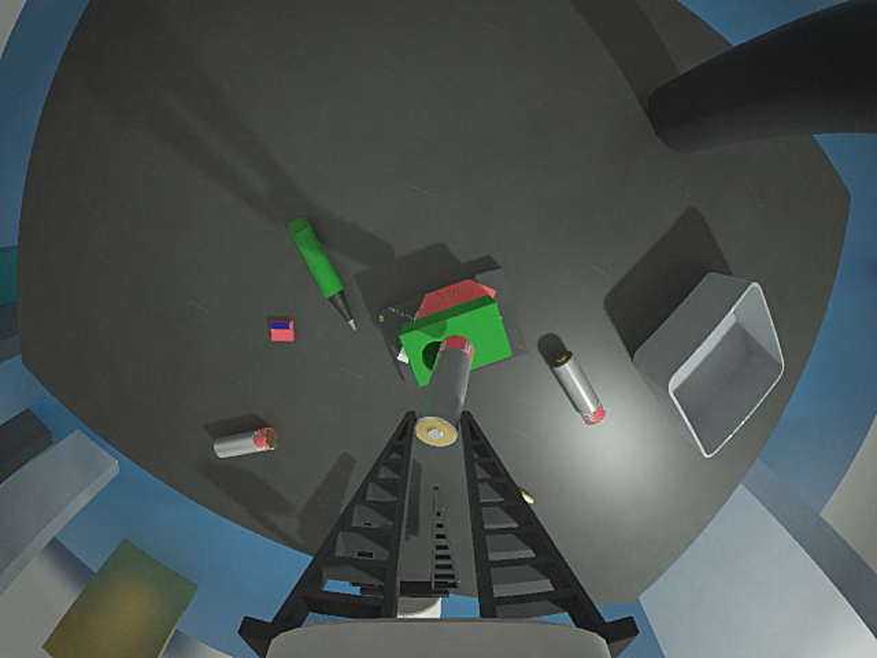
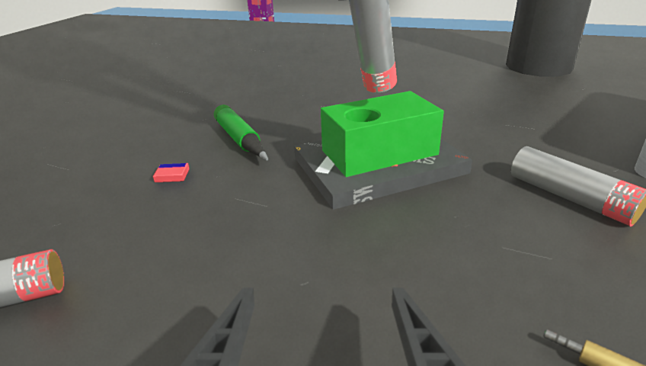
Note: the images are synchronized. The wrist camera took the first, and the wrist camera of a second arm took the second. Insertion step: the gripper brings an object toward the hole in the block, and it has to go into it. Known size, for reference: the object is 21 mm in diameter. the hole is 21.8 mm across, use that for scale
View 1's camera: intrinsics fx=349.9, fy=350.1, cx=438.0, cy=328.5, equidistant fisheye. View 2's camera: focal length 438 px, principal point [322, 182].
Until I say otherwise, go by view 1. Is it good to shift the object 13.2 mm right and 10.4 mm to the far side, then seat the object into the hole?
Not yet. That move goes the wrong way. Swing the object's back end 12° right and 16° to the near side, pivoting on its leading end. Shift the object 13.2 mm left and 10.4 mm to the far side. Then guide it straight in.
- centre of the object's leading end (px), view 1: [457, 348]
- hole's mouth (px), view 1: [437, 356]
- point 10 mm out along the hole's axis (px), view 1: [437, 361]
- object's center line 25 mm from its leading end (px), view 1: [450, 373]
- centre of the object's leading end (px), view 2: [380, 82]
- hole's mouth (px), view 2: [362, 114]
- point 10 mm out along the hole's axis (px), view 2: [362, 99]
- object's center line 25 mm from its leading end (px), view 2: [375, 48]
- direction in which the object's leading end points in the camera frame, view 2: [0.21, 0.64, 0.74]
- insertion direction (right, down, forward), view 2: [0.04, 0.85, 0.53]
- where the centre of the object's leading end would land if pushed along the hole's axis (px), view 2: [379, 106]
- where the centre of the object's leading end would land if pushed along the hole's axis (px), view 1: [455, 340]
